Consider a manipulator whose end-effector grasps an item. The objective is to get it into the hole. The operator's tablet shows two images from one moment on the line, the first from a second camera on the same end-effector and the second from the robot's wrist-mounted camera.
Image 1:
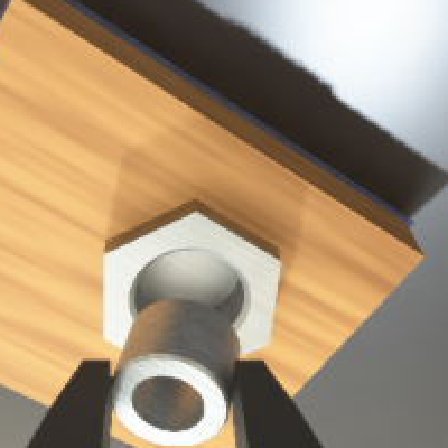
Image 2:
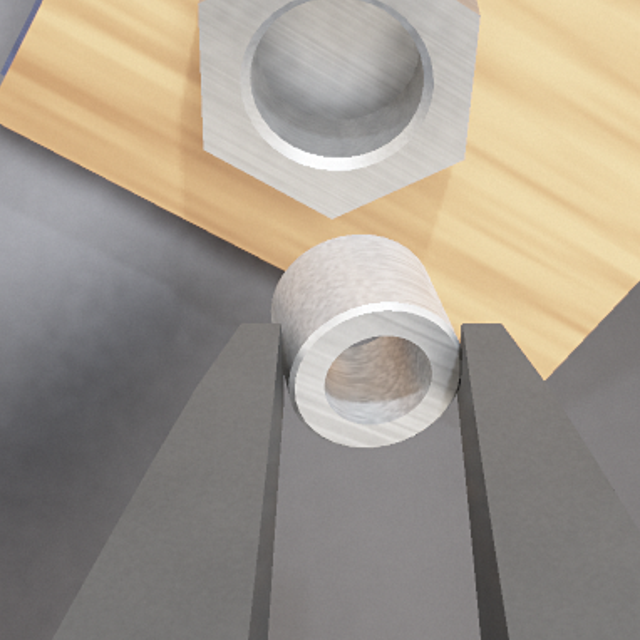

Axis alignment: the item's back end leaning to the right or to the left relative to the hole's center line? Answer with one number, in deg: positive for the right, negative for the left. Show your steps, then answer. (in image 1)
Leading end at (184, 345)
10 mm back along its center line: (176, 374)
If it were straight, that would be at (185, 373)
The difference has a component of 9.1 px to the left
At about 4.75 px/mm, that's 9.1 / 4.75 = 1.9 mm
Its back end leans asin(1.9 / 10) = 11° that way, so its leading end points to the right
=> -11

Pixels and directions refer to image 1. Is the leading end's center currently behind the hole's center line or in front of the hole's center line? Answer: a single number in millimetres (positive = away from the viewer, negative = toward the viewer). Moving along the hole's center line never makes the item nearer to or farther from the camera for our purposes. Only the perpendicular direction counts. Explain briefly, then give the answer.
Image 1: leading end at (184, 345), hole at (189, 301)
Image 2: leading end at (352, 306), hole at (336, 85)
Let g be the gap along the axis, d the offset away from image 1's camera, and s the offset to the right in image 1
s ≈ -1.8 mm
In image 1 it looks 9.5 mm out along the axis: 0.54 g + 0.84 d + 0.01 s = 9.5
In image 2 it looks 33.0 mm out along the axis: 0.42 g - 0.9 d + 0.08 s = 33.0
Solving: g = 43.4 mm, d = -16.6 mm
=> -16.6
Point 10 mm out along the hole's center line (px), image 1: (190, 322)
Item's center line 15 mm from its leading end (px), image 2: (372, 362)
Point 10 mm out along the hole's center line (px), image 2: (336, 111)
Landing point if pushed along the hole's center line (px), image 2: (352, 167)
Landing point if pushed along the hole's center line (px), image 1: (180, 249)

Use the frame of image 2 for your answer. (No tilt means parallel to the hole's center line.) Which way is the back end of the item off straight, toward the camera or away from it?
Toward the camera, by 3°.

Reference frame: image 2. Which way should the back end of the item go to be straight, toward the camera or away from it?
Away from the camera, by 3°.
